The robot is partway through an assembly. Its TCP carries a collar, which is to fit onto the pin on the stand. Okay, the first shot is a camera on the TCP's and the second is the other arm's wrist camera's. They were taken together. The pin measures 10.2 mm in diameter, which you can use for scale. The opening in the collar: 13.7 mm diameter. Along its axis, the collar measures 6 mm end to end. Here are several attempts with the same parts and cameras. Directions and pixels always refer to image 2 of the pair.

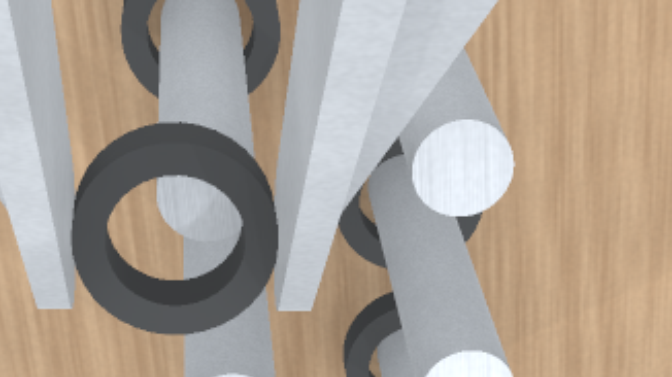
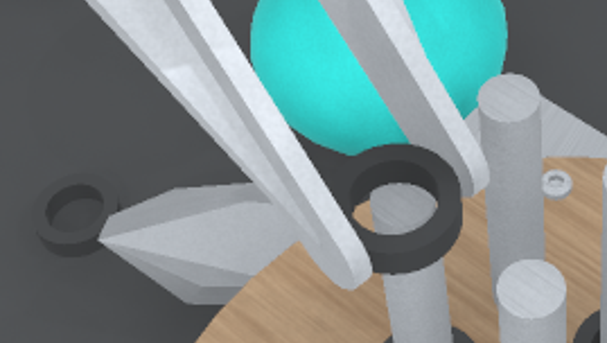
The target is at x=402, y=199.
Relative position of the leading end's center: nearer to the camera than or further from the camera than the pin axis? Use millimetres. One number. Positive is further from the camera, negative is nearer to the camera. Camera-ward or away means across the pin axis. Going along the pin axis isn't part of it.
-3.8
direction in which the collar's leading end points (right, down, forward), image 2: [0.03, 0.68, 0.73]

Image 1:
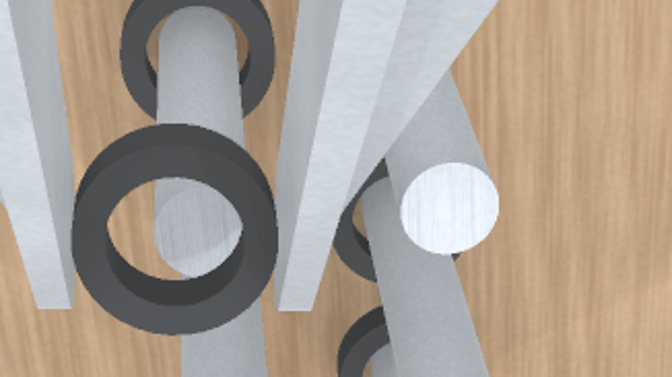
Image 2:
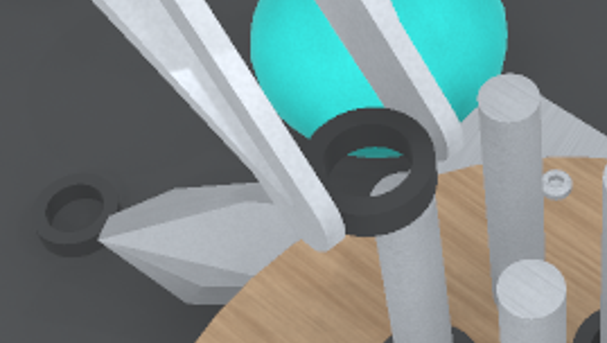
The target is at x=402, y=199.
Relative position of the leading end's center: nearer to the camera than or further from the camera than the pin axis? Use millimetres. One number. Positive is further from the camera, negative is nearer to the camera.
+1.2
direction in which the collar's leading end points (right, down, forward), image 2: [0.05, 0.68, 0.73]

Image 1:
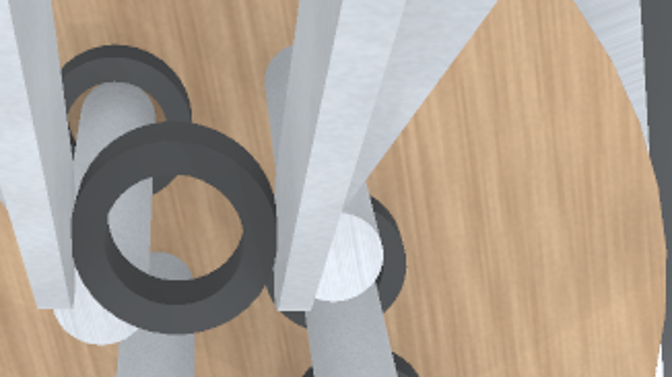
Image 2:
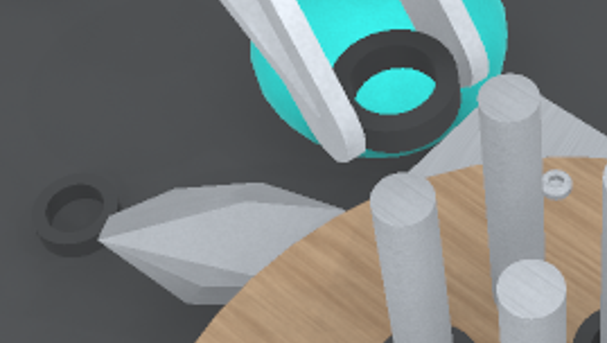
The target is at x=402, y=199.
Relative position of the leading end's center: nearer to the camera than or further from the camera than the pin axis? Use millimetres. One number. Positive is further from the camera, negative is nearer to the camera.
+14.6
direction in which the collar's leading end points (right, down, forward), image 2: [0.08, 0.66, 0.75]

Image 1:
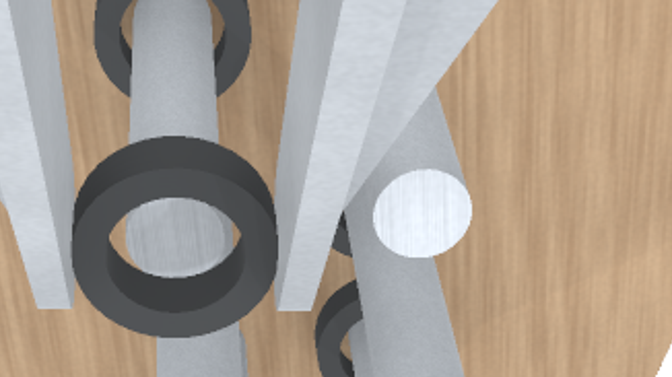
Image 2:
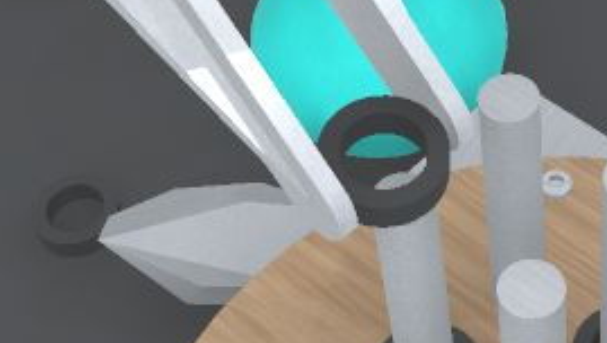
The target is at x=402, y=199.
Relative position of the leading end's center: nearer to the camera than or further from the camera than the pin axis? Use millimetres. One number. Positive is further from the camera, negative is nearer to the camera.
+3.2
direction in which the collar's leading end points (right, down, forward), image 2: [-0.04, 0.62, 0.79]

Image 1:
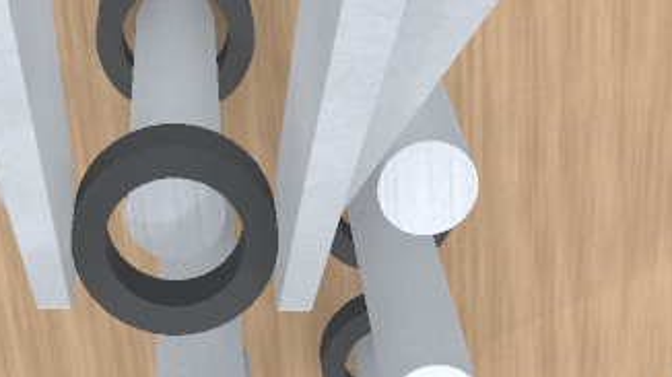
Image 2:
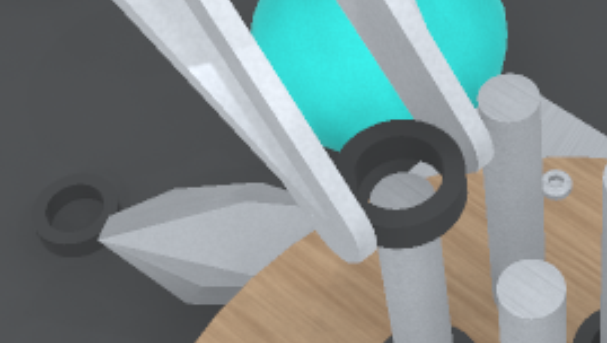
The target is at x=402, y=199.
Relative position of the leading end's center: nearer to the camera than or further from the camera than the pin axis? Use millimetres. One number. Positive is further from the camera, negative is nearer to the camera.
0.0
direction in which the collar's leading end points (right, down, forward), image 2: [0.05, 0.67, 0.74]
